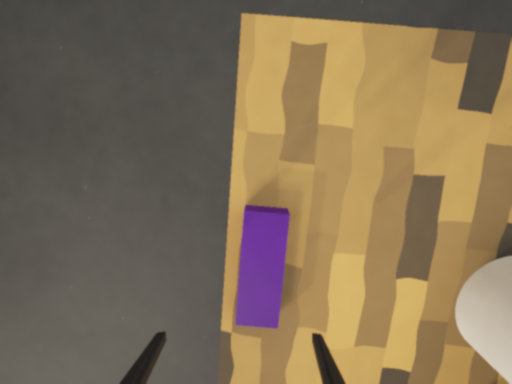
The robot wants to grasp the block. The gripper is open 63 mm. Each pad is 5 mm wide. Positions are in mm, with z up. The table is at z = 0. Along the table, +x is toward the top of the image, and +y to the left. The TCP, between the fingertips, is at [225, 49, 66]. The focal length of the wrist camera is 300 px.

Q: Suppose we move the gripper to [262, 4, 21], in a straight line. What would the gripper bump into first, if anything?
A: Nothing

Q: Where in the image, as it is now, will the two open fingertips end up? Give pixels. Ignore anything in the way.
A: [268, 223] and [381, 223]

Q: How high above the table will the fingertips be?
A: 21 mm

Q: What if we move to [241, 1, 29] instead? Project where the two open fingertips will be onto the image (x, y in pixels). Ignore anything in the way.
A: [273, 265] and [391, 265]

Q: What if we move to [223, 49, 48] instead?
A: [177, 316] and [305, 317]
